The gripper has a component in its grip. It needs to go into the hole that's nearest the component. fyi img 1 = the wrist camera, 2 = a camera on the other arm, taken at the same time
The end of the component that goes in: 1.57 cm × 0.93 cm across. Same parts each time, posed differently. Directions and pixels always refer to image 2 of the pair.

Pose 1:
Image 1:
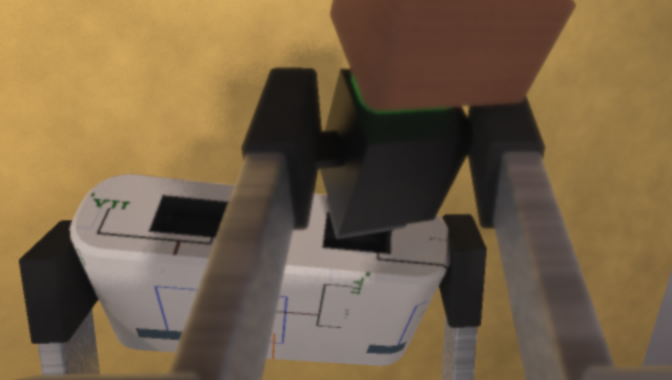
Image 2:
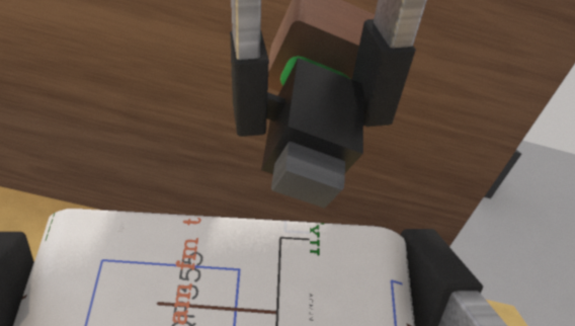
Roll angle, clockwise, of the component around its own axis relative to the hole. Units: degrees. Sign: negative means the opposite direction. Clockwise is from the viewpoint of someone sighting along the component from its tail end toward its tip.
-19

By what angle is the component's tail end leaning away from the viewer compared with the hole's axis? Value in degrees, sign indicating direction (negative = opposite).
4

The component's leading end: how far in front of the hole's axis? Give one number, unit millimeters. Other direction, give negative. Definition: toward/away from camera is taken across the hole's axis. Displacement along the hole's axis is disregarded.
3.3

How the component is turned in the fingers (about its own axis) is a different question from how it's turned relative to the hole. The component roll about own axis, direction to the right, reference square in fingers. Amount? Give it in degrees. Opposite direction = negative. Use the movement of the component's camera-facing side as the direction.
19

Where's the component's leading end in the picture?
(306, 190)

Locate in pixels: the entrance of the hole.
(303, 242)

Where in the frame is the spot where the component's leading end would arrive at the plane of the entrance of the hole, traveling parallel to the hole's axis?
(306, 235)

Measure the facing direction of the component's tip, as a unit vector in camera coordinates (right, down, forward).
[-0.17, 0.86, -0.48]

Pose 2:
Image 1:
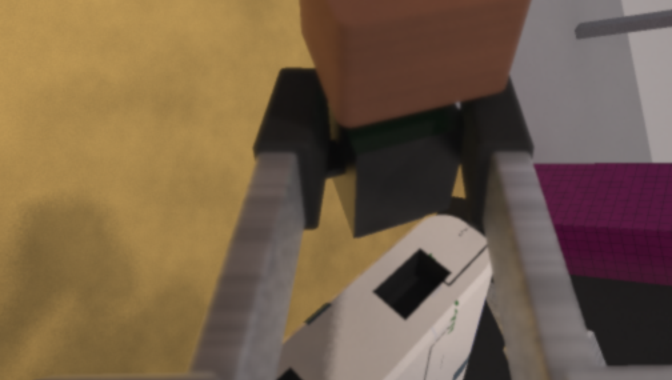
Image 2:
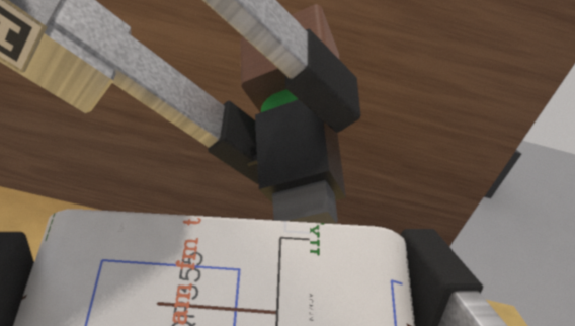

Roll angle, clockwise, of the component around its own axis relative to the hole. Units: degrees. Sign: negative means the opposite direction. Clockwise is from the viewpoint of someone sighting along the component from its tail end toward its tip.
26

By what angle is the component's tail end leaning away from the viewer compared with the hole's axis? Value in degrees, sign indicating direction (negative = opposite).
-7

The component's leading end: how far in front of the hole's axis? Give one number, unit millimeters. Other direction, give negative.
-11.7

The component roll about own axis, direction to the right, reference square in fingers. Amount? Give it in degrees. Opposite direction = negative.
21

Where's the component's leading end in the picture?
(306, 223)

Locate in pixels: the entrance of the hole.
(303, 242)

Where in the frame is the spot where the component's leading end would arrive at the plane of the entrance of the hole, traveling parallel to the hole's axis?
(305, 262)

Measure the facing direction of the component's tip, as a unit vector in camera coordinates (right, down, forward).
[0.02, 0.94, -0.35]

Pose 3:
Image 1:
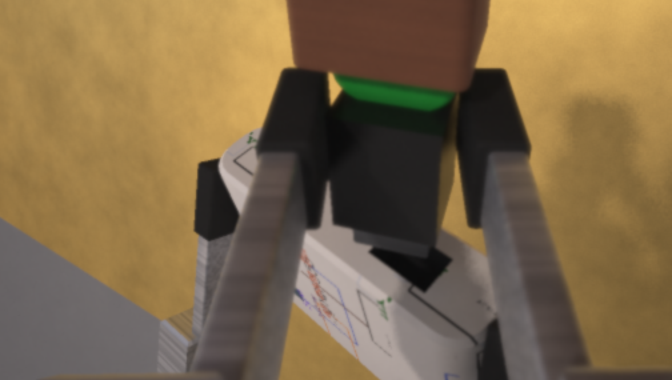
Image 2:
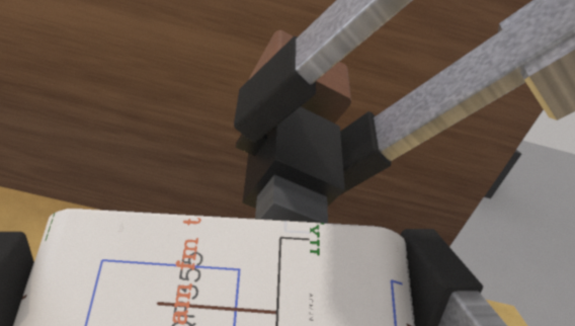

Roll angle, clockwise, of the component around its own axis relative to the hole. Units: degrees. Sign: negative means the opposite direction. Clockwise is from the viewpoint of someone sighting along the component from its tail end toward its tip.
-26

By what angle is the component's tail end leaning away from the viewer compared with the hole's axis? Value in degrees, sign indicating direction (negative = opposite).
10

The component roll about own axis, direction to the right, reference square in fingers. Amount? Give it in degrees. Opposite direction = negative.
-16

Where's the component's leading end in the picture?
(291, 223)

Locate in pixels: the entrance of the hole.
(303, 242)

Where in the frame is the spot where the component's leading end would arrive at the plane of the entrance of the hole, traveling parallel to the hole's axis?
(290, 241)

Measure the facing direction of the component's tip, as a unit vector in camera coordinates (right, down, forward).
[-0.11, 0.80, -0.58]

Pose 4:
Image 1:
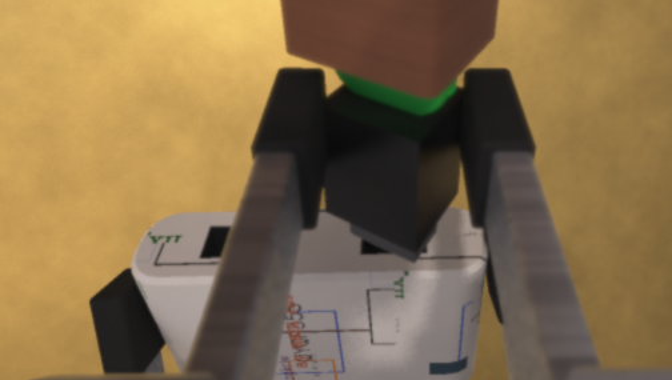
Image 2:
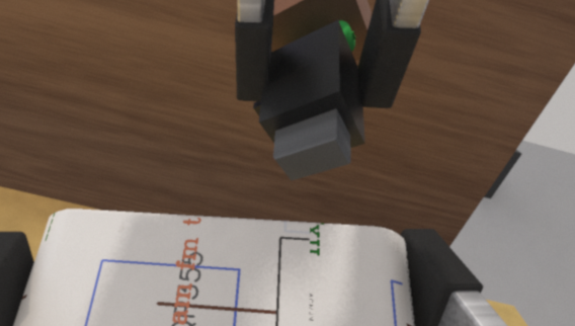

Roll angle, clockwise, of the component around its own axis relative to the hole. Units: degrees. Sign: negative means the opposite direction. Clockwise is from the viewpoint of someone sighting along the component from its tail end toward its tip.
31

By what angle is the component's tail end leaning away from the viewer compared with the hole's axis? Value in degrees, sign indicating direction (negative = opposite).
3

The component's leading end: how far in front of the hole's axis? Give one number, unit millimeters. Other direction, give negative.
11.5

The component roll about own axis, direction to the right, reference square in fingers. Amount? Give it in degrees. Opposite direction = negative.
-31

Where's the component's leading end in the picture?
(311, 161)

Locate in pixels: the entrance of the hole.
(303, 242)

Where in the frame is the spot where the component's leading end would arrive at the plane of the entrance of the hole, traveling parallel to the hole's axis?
(311, 218)

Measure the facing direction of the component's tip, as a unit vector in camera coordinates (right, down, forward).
[-0.12, 0.87, -0.48]
